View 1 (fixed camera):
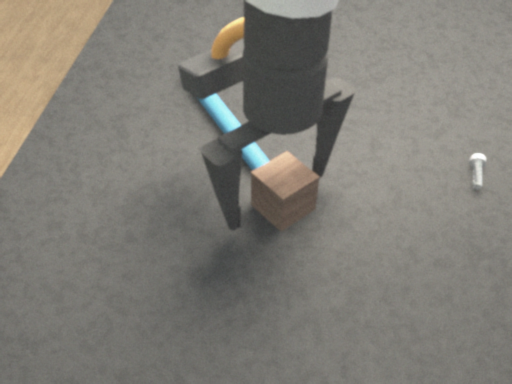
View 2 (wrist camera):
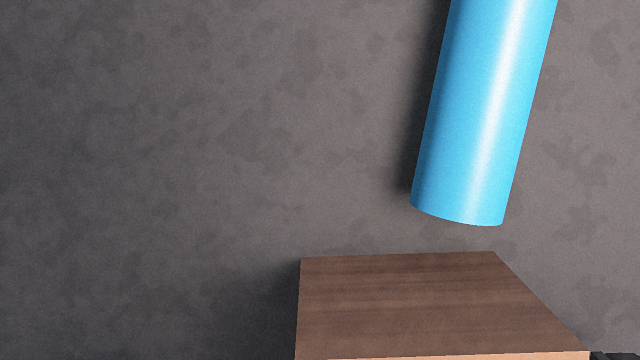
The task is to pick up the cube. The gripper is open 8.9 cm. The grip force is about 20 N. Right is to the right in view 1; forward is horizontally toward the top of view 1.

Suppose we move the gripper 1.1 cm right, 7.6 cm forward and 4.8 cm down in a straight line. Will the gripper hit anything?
Yes.
